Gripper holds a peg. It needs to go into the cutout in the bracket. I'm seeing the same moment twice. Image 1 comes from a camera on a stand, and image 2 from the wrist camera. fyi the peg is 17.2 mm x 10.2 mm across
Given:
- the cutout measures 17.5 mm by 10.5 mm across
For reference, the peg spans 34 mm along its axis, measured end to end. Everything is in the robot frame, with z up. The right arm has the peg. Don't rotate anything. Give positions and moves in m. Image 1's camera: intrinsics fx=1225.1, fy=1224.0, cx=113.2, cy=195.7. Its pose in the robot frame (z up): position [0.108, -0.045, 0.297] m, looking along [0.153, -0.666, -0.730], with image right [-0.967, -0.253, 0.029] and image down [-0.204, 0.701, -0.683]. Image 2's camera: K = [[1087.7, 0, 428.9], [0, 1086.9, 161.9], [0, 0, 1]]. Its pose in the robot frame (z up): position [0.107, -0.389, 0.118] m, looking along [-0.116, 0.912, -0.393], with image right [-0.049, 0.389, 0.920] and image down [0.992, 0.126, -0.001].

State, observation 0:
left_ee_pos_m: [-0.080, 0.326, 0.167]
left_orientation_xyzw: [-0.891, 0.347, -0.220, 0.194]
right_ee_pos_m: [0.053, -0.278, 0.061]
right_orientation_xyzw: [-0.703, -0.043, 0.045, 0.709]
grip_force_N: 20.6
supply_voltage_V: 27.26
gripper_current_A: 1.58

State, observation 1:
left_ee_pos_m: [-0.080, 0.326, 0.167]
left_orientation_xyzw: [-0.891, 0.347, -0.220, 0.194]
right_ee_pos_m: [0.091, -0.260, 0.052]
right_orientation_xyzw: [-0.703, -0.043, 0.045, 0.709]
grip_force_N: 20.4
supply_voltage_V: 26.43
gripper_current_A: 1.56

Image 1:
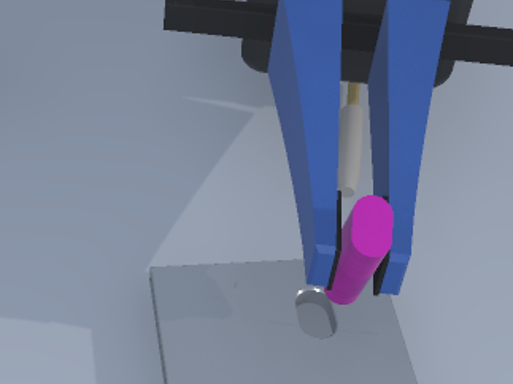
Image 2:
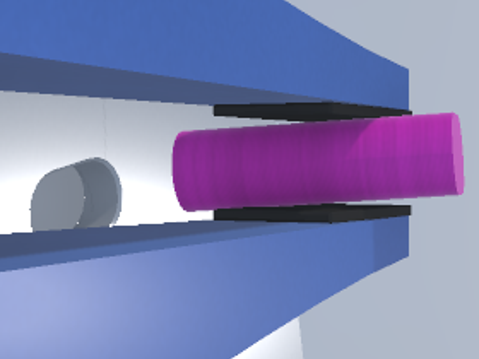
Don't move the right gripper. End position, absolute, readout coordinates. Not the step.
[0.091, -0.260, 0.052]

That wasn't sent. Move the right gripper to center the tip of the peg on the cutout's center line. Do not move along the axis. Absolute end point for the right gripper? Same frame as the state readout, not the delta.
[0.096, -0.260, 0.052]

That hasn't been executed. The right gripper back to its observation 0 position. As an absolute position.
[0.053, -0.278, 0.061]

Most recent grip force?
20.4 N
